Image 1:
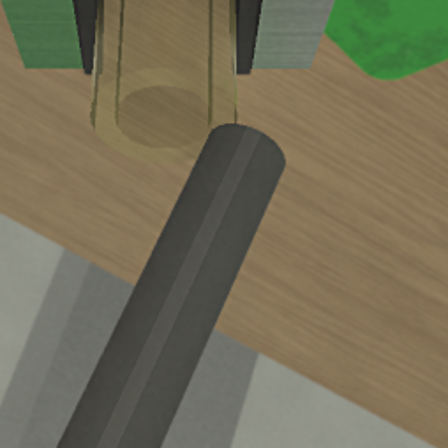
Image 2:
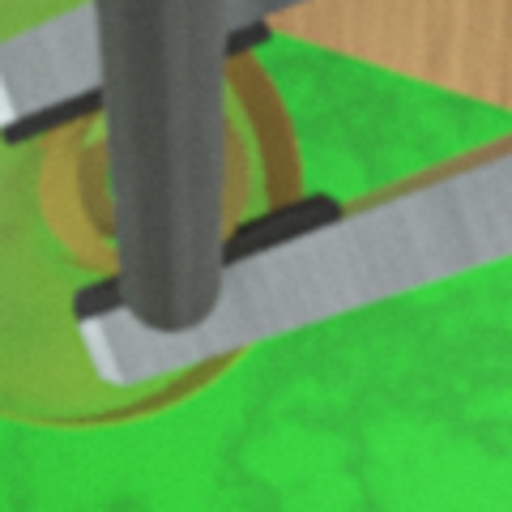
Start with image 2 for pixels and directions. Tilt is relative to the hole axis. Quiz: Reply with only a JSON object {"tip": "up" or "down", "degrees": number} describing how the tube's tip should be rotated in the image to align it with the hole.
{"tip": "up", "degrees": 19}
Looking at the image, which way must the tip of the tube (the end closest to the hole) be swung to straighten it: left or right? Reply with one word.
left
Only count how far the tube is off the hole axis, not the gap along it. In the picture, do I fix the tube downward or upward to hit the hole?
Fix it upward in the picture.
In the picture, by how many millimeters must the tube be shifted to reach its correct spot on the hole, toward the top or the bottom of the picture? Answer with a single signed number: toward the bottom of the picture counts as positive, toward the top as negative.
-9 mm
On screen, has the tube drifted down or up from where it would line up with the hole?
Down
